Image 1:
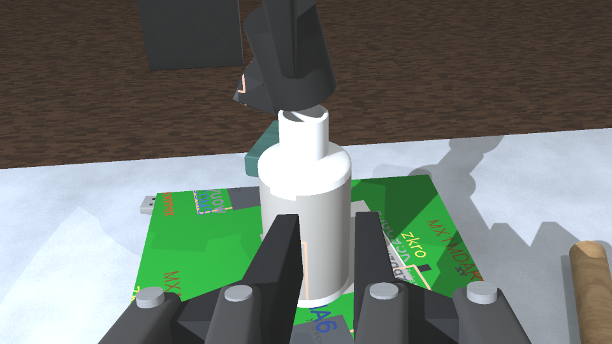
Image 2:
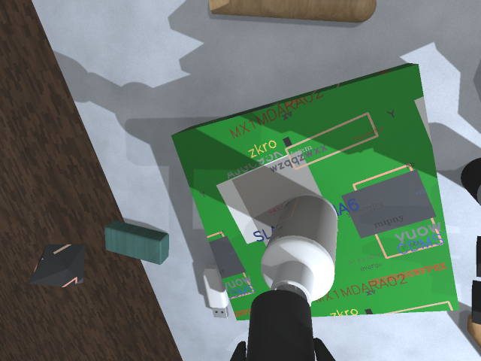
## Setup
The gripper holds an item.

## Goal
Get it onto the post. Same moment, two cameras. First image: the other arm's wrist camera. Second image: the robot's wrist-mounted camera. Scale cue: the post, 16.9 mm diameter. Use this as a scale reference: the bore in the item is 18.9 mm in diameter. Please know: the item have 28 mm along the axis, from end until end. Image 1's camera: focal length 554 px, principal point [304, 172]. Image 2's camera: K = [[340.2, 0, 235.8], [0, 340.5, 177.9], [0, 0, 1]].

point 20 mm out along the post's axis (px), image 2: [281, 335]
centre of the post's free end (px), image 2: [289, 298]
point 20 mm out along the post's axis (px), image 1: [301, 55]
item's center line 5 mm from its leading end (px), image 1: [299, 78]
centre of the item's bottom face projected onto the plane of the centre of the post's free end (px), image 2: [283, 298]
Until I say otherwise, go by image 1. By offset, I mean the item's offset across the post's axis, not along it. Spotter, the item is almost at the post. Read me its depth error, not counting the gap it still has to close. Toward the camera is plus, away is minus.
-3 mm
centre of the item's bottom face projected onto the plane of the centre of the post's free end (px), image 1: [303, 109]
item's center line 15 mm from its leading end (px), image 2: [280, 345]
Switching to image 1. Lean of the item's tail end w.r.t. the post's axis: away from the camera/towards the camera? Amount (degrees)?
towards, 7.6 degrees
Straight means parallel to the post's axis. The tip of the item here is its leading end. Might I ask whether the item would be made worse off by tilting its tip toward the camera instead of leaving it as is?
No
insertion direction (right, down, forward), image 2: [0.29, -0.32, 0.90]
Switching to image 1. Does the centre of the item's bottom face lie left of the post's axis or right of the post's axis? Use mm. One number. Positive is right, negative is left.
0
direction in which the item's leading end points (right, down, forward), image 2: [0.11, -0.51, 0.85]
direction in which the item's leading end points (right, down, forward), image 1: [0.25, 0.74, 0.62]
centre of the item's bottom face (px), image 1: [302, 91]
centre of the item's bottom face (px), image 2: [280, 309]
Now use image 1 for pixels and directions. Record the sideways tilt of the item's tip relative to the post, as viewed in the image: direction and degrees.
Right, 13.4°
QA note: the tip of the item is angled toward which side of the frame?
Right
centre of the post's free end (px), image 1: [303, 112]
